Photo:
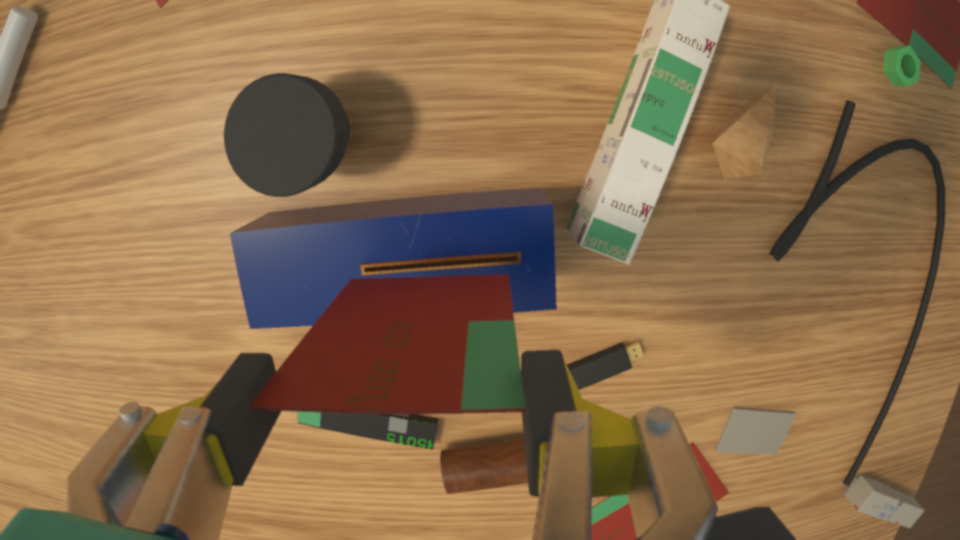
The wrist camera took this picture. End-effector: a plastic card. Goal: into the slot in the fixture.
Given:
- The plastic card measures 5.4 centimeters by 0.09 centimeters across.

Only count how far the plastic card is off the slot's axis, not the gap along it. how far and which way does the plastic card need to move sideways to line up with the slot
2.5 mm right

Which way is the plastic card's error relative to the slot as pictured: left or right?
Left

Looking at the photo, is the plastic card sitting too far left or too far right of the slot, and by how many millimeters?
Too far left, 2.5 mm

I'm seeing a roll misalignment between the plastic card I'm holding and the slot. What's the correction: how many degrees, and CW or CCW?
2° CCW

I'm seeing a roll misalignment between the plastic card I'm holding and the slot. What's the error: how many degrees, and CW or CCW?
2° CW

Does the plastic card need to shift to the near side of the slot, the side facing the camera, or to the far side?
near

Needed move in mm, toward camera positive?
2.9 mm
